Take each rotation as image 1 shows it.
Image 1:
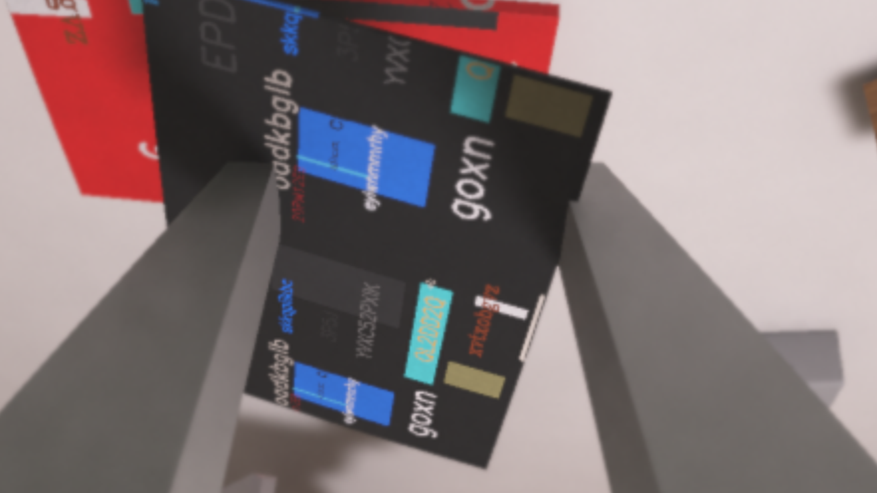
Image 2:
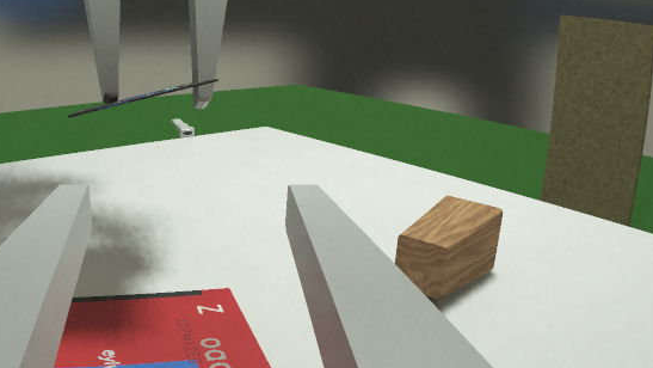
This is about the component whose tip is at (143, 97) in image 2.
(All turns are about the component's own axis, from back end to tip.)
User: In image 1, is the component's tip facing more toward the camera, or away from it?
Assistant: away

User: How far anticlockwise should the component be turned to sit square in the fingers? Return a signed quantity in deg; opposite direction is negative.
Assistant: 16
